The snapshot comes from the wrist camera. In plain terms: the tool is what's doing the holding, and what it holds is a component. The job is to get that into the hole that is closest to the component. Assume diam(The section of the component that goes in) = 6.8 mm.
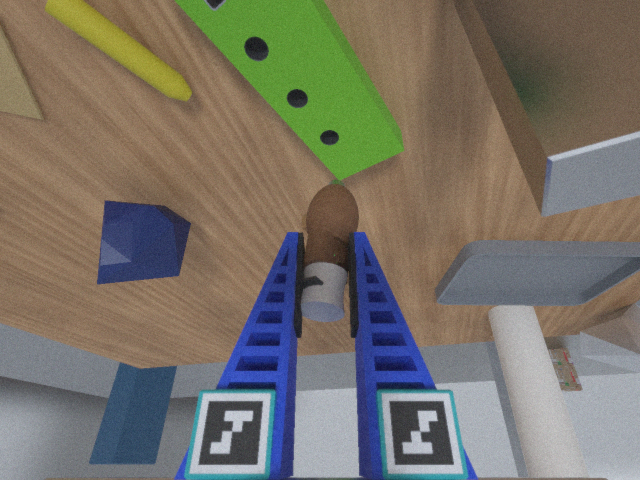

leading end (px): [336, 185]
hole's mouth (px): [329, 137]
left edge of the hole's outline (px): [320, 138]
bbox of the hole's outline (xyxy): [320, 130, 338, 144]
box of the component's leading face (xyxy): [328, 179, 345, 191]
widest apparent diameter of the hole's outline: 18 px
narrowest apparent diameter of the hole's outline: 14 px
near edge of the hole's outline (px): [329, 130]
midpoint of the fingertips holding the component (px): [326, 240]
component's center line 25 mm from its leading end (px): [330, 236]
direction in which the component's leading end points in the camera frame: [0.11, -0.82, 0.56]
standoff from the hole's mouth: 28.3 mm
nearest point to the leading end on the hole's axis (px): [329, 186]
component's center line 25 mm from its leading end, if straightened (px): [337, 238]
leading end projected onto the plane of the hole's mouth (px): [335, 137]

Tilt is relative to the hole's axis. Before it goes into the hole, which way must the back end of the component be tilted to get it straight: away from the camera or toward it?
The back end must be tilted 3° away from the camera.

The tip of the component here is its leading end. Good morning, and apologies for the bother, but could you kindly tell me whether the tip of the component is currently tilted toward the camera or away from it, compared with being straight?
Away

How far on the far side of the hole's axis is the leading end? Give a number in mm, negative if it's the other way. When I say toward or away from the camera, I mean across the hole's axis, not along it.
-0.3

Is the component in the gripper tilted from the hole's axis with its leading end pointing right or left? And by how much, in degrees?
right, 6 degrees

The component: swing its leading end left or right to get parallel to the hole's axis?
left
